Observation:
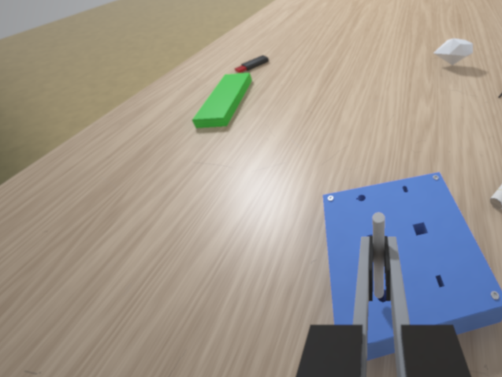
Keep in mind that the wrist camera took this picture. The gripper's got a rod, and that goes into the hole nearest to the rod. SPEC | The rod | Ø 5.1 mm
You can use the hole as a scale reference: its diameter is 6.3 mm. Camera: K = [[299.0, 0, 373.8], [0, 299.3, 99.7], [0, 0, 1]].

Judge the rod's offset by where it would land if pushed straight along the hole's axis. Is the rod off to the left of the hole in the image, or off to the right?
It's off to the left.
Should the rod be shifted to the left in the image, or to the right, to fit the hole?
It should be shifted to the right.
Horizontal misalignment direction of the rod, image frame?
left
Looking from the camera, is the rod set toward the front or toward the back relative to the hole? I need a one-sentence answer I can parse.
It is set toward the front.
